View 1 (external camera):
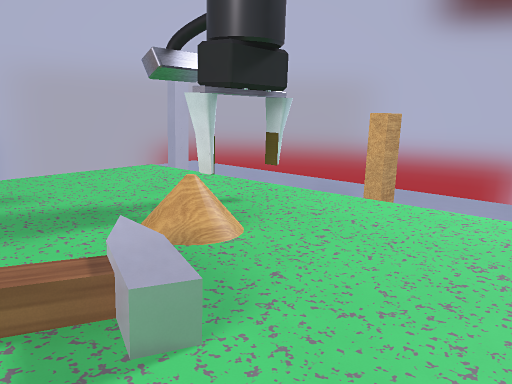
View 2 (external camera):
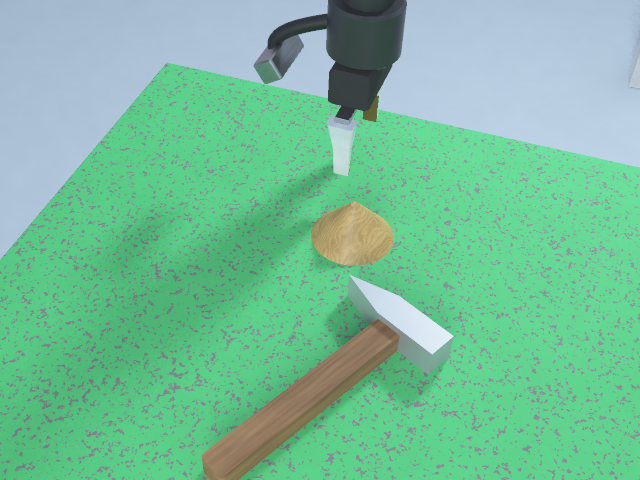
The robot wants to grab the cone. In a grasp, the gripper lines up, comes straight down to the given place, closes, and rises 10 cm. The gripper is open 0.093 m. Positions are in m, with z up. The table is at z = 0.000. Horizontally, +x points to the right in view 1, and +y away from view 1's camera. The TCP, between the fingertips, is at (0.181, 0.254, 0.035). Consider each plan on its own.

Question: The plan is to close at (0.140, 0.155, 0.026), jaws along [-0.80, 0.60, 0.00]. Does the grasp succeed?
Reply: No

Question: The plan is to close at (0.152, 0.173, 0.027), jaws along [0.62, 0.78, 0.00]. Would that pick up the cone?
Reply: No
